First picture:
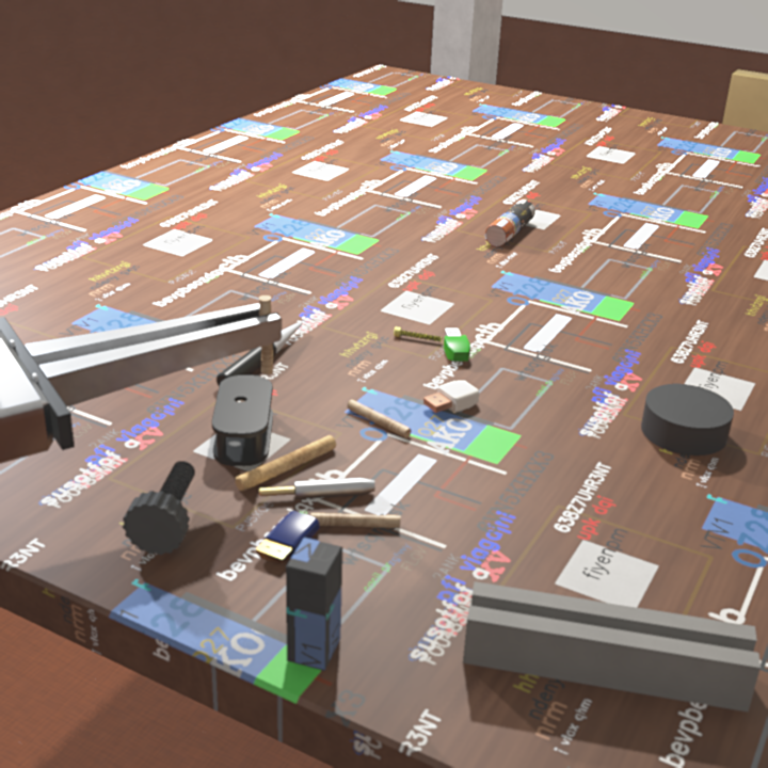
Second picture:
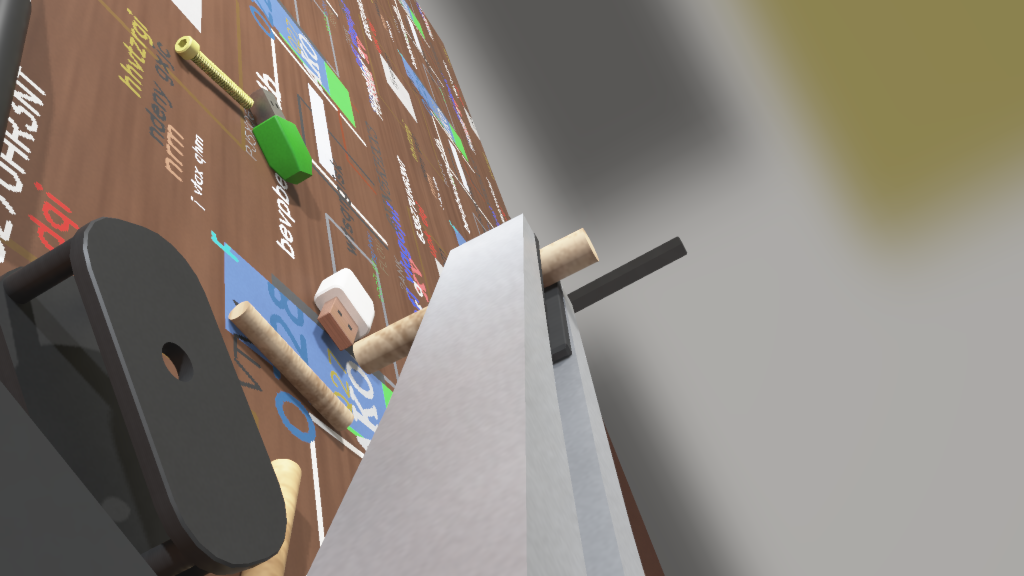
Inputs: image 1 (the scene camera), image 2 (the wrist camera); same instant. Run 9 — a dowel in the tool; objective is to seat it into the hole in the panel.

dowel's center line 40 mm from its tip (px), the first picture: [265, 303]
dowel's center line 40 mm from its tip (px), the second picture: [572, 253]
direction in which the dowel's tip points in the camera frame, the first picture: [-0.02, 0.85, 0.53]
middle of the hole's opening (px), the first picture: [240, 399]
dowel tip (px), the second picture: [362, 358]

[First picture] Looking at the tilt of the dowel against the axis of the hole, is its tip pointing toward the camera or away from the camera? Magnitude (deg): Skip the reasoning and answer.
away, 2 degrees
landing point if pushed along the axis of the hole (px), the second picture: [252, 417]
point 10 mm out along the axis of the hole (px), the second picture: [228, 333]
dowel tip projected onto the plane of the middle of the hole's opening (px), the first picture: [268, 409]
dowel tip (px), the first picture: [267, 371]
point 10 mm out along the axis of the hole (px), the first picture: [240, 383]
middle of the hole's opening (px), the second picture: [177, 361]
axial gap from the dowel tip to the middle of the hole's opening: 22.9 mm

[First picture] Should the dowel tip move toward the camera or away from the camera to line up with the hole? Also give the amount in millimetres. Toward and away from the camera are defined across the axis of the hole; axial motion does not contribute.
away, 11.3 mm
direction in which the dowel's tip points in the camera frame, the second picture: [-0.88, 0.44, 0.18]

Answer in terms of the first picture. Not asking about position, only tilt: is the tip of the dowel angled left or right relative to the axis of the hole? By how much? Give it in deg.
right, 1 degree

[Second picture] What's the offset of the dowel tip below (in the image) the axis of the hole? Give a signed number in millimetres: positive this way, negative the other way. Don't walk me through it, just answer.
14.2

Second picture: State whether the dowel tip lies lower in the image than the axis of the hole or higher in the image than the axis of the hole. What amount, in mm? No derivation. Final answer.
lower, 14.2 mm
